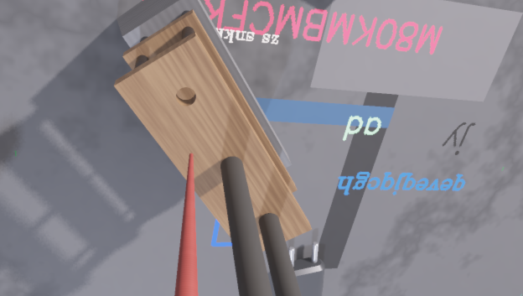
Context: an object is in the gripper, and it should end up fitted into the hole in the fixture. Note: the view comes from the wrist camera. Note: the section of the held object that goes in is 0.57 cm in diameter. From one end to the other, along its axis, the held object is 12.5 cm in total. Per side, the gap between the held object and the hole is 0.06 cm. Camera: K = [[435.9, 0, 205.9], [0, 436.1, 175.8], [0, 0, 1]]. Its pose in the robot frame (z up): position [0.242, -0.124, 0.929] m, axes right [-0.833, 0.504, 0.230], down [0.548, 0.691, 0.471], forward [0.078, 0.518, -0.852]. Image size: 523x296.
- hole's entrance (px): [186, 96]
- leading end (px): [191, 154]
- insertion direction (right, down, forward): [-0.06, -0.57, 0.82]
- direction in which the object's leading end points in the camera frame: [0.00, -0.72, 0.69]
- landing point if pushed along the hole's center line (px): [188, 106]
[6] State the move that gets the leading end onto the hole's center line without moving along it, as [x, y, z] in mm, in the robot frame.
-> [-1.2, -3.8, 0.2]
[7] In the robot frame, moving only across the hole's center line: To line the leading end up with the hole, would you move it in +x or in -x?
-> -x
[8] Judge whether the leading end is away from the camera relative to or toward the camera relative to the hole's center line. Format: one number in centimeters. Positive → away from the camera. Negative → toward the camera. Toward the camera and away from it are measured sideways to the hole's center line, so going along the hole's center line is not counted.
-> 0.39
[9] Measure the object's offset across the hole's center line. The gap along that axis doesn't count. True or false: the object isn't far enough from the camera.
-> False
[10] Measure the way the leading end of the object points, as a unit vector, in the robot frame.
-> [-0.34, -0.14, -0.93]
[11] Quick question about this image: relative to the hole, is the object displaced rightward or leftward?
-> It's displaced rightward.
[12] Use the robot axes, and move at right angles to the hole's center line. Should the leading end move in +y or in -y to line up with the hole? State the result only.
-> -y
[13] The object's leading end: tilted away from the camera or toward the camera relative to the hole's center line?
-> toward
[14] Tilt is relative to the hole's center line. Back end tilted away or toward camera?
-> away
